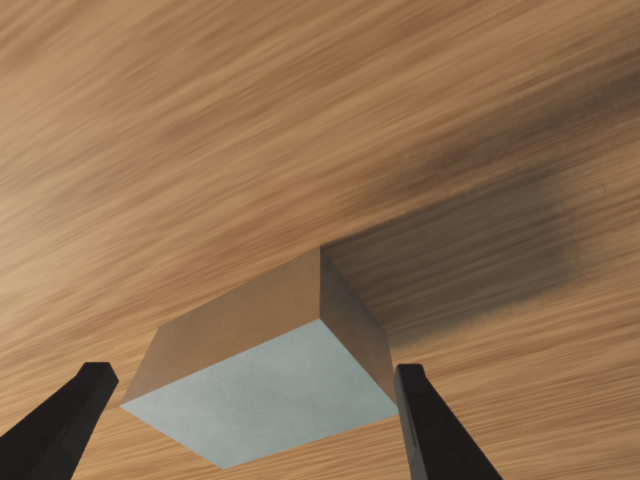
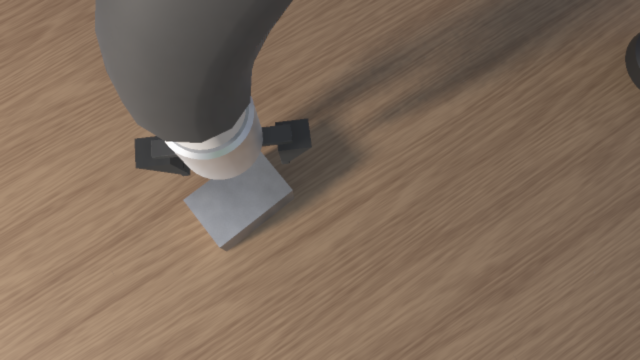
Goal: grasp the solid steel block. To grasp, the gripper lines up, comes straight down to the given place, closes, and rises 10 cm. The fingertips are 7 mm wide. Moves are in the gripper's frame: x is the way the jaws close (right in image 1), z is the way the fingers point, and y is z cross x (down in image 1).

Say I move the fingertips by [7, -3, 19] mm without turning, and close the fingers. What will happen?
It slips out as the fingers close.

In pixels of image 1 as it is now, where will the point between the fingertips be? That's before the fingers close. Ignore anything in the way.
[283, 316]

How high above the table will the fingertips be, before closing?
21 mm
